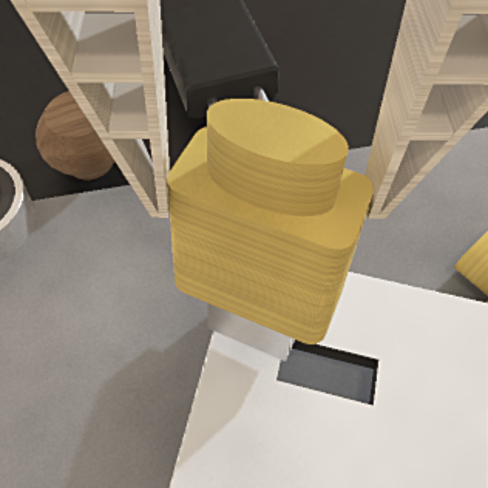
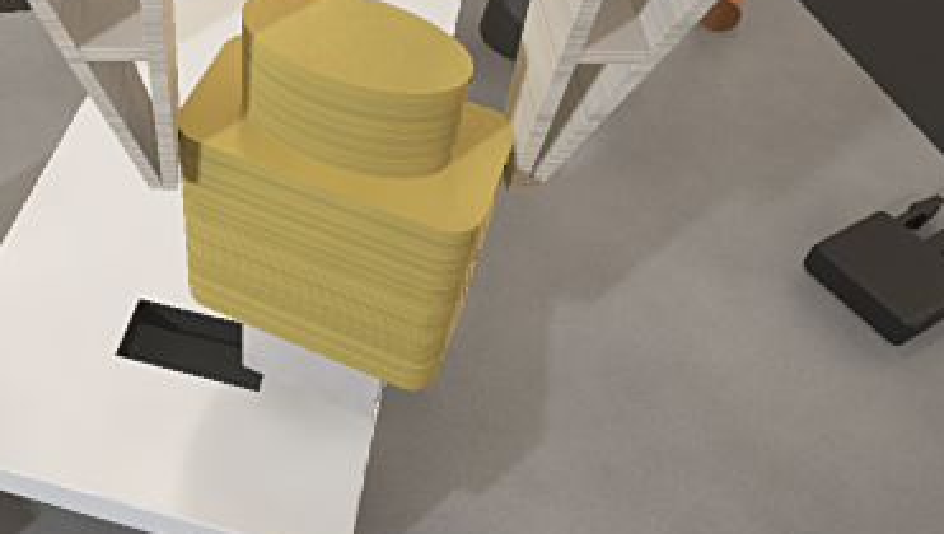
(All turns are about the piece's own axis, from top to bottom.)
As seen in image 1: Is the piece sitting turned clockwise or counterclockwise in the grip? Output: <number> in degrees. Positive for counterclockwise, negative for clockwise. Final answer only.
-25
